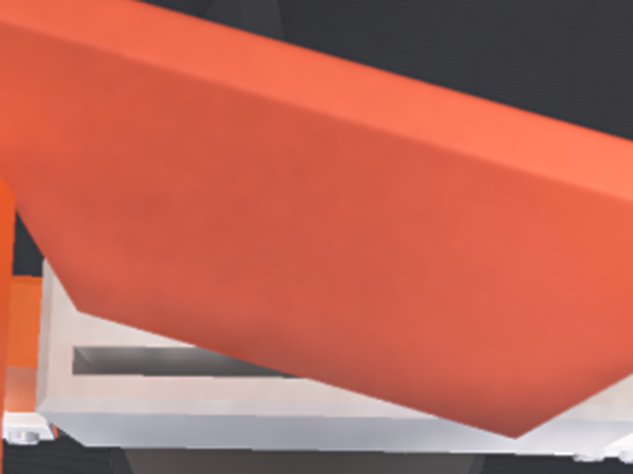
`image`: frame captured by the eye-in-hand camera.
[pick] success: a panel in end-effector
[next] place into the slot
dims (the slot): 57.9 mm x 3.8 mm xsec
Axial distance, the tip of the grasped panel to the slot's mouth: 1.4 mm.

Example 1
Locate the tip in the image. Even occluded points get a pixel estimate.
(298, 362)
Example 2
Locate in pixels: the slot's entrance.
(299, 363)
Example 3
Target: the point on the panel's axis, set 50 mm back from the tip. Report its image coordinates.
(320, 271)
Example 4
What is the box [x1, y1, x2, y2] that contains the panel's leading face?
[77, 286, 521, 439]
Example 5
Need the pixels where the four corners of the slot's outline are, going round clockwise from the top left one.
(73, 345), (526, 352), (527, 381), (71, 375)
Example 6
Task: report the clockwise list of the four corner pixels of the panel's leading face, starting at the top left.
(86, 286), (521, 413), (515, 439), (77, 312)
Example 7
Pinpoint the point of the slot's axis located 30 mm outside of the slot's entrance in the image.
(297, 316)
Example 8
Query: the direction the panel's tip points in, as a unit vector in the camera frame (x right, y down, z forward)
[-0.03, 0.22, 0.98]
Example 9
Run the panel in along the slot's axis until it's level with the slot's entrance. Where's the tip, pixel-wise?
(299, 364)
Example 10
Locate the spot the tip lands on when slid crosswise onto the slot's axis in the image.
(298, 361)
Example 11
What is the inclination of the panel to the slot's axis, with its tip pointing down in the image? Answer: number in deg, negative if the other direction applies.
0
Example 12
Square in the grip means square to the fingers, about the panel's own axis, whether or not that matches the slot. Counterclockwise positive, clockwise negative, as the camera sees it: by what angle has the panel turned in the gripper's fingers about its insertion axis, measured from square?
-15°
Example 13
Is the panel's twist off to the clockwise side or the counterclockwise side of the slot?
clockwise
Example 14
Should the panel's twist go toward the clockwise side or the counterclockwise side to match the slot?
counterclockwise
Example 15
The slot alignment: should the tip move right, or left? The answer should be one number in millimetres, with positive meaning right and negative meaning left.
0.0
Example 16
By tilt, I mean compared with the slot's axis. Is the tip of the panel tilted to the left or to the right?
The tip is tilted to the left.
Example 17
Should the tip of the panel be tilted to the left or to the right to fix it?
The tip should be tilted to the right.
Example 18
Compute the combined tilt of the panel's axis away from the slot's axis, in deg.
2 degrees
